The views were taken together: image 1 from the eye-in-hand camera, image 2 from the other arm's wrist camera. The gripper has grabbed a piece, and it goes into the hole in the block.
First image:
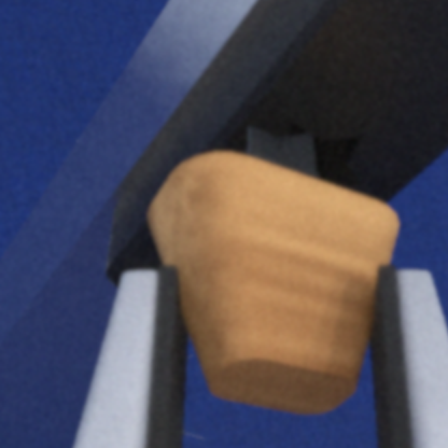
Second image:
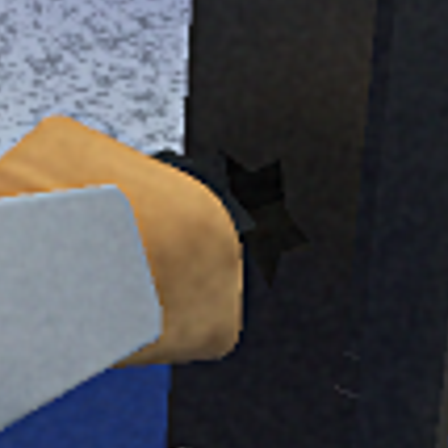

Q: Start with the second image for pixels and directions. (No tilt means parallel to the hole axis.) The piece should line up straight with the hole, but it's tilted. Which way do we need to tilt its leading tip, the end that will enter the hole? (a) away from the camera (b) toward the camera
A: b

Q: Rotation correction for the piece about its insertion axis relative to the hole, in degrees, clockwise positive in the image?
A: +3.9

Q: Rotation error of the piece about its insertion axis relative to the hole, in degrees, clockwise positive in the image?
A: -3.9

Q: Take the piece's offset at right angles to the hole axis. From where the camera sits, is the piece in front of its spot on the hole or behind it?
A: behind

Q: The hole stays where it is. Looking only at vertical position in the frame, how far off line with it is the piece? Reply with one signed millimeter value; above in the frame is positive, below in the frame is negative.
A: +3 mm
